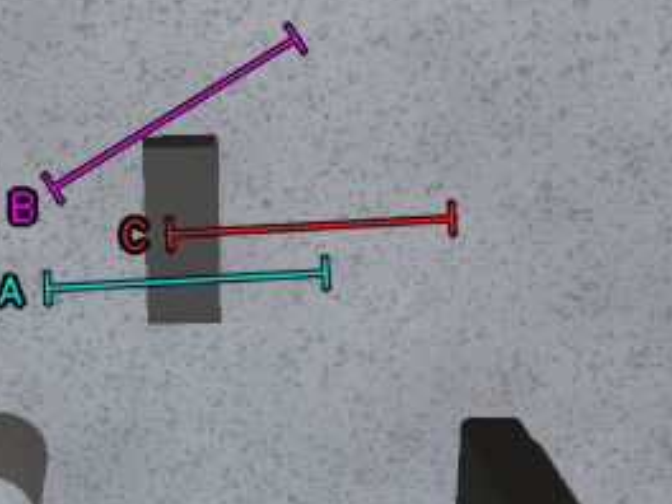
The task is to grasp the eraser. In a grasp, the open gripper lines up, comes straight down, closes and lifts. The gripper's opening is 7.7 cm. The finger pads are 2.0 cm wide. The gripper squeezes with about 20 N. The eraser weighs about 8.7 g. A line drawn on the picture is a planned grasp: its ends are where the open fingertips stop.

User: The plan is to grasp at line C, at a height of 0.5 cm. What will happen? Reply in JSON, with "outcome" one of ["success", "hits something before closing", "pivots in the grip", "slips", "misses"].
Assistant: {"outcome": "hits something before closing"}
